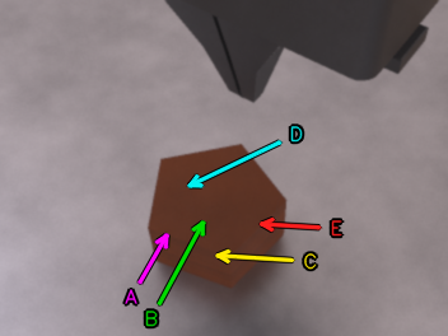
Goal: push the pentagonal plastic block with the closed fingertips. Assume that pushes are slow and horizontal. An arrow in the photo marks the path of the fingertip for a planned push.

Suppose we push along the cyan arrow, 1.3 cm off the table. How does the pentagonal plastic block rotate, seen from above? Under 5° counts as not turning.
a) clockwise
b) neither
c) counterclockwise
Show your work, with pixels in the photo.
The push goes from (279, 142) to (190, 185).
In the photo, it goes mostly left.
The center of mass is at (214, 213).
The push's line passes above the center of mass.
Pushing left, above the center of mass, turns it counterclockwise.
Answer: c
